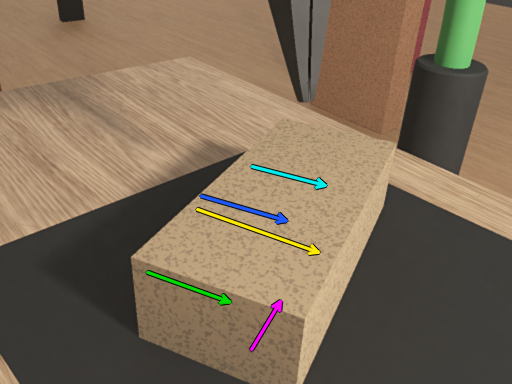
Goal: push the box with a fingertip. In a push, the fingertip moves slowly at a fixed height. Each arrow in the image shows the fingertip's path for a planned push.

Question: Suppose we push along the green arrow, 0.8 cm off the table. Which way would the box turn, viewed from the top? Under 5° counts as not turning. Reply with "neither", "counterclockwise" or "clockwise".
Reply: counterclockwise
